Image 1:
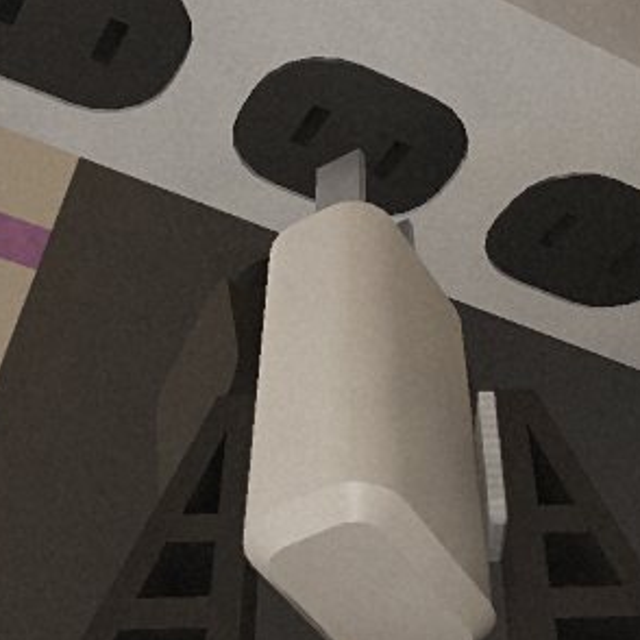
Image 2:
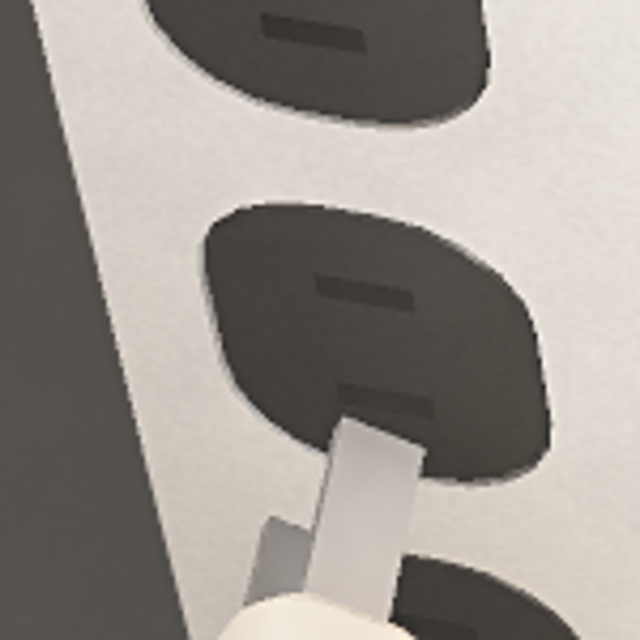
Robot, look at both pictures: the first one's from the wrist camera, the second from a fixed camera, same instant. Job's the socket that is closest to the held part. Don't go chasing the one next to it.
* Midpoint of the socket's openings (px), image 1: [350, 143]
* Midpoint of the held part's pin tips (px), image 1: [365, 196]
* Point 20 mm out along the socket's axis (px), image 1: [348, 250]
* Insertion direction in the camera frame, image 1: [-0.01, -0.70, 0.71]
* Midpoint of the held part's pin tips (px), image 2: [343, 484]
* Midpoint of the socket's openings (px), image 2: [375, 348]
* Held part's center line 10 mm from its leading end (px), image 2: [318, 598]
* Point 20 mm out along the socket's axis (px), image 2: [279, 580]
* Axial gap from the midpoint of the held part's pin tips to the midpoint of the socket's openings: 1.03 cm
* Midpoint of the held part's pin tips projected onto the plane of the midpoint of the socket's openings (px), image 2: [392, 366]
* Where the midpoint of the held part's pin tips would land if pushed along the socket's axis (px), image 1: [366, 143]

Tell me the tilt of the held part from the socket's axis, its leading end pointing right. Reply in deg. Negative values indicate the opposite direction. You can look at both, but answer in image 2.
-8

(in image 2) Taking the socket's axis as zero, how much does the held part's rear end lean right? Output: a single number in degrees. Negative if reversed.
8

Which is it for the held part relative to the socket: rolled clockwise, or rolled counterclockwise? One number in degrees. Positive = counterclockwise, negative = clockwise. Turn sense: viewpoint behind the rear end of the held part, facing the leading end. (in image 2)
-30

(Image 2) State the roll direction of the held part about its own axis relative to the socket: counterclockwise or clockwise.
Clockwise

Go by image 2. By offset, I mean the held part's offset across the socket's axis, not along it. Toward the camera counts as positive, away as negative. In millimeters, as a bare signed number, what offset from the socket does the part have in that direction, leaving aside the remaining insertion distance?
-1.4

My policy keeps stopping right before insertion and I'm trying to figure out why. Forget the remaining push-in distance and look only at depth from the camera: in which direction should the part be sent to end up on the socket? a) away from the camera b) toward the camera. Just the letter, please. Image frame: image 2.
b

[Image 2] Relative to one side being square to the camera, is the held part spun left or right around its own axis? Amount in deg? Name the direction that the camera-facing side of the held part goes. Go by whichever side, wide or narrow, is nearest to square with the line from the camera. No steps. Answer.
Right, 16 degrees

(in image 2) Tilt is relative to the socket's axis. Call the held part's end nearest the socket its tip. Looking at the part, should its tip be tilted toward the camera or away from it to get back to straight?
toward

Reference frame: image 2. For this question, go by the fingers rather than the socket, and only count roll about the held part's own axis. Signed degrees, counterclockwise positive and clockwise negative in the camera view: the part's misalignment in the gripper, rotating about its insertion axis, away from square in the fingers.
29°

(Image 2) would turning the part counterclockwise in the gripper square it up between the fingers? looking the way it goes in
no

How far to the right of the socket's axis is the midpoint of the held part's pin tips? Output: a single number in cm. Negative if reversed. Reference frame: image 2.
0.16

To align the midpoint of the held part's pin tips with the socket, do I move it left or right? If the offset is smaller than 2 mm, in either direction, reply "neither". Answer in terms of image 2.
neither

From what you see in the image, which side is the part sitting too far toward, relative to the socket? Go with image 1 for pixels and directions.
The right

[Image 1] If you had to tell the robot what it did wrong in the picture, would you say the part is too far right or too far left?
I'd say it's too far right.
